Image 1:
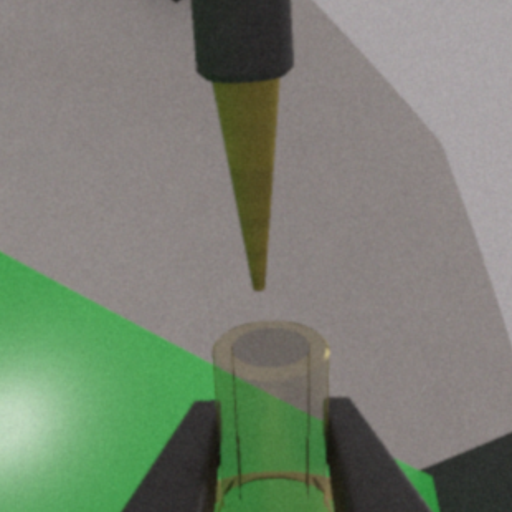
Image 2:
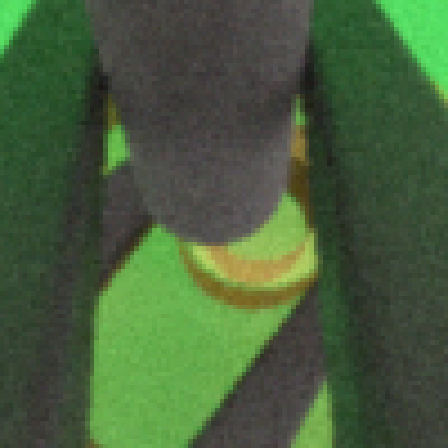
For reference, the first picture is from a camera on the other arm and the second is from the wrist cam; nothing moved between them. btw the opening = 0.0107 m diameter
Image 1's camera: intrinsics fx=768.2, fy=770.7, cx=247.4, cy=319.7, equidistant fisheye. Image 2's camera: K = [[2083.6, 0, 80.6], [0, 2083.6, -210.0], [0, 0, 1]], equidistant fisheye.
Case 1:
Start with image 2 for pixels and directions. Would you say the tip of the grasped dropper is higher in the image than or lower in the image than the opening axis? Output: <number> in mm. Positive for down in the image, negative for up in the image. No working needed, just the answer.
3
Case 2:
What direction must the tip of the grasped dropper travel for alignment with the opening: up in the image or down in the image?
up
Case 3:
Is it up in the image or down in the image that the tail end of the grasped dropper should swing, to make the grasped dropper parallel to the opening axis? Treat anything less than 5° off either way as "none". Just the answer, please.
none
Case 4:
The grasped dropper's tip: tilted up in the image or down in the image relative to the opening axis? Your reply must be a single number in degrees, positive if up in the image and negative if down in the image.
-2
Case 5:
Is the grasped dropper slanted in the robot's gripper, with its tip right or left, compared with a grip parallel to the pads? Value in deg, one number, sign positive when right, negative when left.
1
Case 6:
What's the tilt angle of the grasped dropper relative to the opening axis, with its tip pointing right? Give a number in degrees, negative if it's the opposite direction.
1
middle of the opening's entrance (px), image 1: (270,346)
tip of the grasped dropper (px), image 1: (259,288)
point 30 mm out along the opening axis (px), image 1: (265,129)
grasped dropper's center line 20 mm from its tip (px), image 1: (249,130)
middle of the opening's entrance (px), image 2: (260,202)
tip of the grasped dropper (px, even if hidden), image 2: (216,224)
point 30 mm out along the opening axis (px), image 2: (269,155)
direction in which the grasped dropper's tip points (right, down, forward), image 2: [0.07, 0.34, 0.94]
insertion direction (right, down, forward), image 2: [0.06, 0.31, 0.95]
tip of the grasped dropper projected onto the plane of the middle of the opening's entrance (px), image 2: (216,238)
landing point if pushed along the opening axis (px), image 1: (261,366)
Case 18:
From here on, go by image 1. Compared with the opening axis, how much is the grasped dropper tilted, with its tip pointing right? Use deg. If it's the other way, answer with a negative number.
2
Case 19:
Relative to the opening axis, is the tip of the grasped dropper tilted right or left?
right
